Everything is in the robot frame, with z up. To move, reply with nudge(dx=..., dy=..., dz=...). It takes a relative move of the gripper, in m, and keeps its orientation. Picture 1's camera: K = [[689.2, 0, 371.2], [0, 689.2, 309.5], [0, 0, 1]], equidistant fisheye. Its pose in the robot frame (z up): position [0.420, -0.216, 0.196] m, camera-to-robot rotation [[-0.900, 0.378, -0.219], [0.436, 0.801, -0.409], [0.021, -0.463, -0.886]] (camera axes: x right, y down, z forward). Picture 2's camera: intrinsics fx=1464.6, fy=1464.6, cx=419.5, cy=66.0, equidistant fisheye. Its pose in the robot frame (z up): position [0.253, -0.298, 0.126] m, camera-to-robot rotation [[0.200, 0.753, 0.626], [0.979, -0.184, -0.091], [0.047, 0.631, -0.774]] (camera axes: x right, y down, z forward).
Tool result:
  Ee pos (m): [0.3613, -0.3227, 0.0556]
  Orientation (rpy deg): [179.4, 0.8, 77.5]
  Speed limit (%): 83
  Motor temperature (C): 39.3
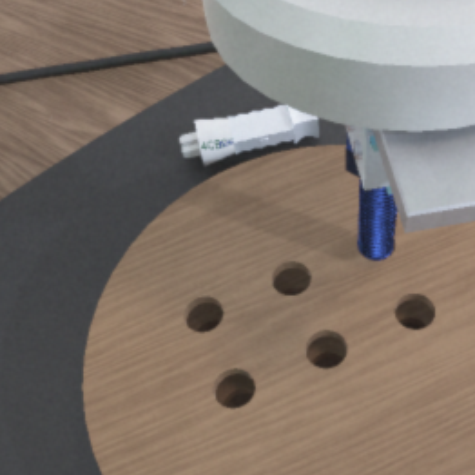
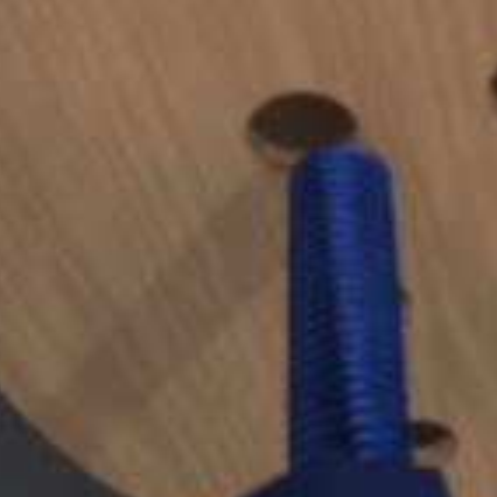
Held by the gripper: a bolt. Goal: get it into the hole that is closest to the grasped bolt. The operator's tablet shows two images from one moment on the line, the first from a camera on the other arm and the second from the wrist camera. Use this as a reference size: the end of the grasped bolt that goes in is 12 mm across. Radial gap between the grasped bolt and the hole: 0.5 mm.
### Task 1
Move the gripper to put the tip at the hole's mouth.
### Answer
nudge(dx=-0.0024, dy=-0.0038, dz=-0.0060)
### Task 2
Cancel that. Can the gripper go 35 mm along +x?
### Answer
nudge(dx=0.0350, dy=0.0000, dz=0.0000)
